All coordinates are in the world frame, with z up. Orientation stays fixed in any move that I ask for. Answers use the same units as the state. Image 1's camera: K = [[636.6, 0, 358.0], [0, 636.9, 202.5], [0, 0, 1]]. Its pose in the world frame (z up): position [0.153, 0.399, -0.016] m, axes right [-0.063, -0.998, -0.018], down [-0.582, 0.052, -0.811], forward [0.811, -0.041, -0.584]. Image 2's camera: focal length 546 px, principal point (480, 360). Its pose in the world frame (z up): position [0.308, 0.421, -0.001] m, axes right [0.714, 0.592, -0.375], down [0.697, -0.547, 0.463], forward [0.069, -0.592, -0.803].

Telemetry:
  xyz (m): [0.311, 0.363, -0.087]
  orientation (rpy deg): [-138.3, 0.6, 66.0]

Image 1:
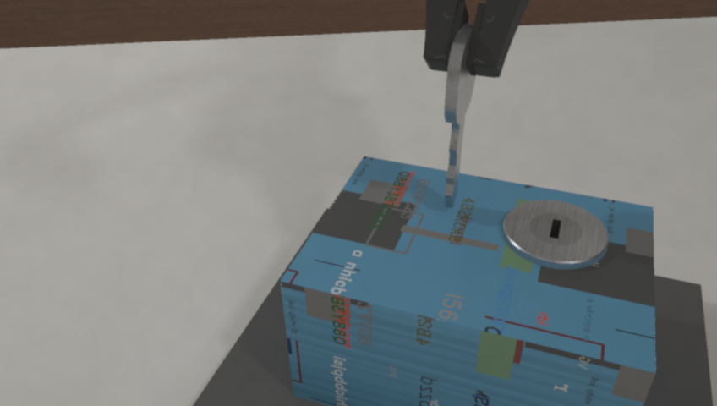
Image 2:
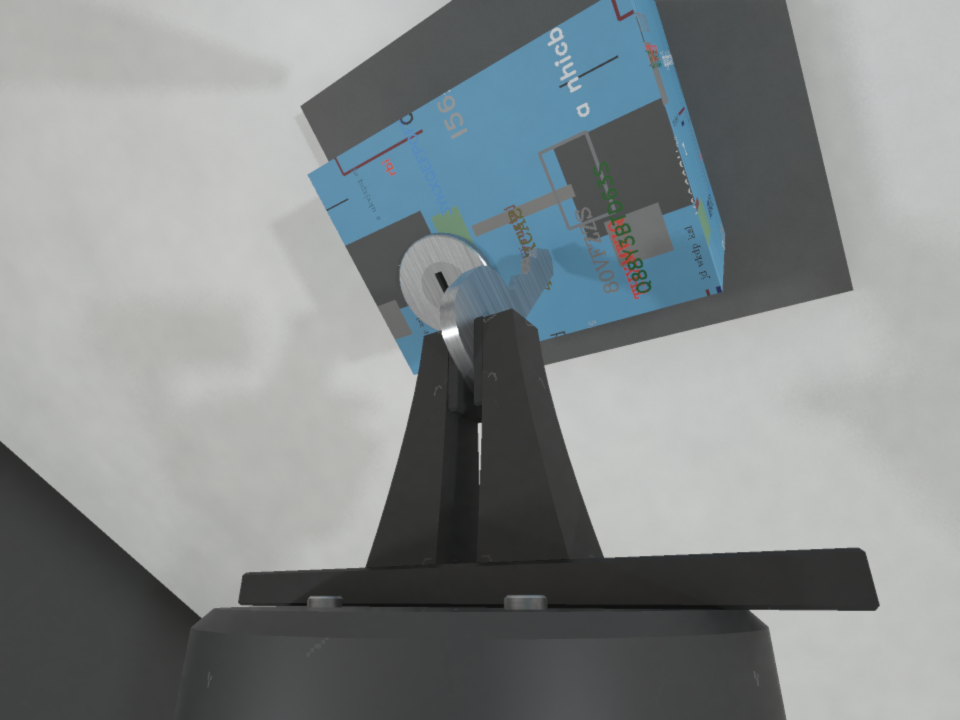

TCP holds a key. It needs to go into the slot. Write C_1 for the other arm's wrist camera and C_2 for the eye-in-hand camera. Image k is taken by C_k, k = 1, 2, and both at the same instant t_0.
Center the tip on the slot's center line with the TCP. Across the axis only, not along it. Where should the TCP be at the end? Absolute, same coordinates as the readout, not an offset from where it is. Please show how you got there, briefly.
Now at [0.311, 0.363, -0.087]
Move by [-0.014, -0.029, 0.000]
x: 0.311 - 0.014 = 0.297
y: 0.363 - 0.029 = 0.334
z: -0.087 + 0.000 = -0.087
So: [0.297, 0.334, -0.087]
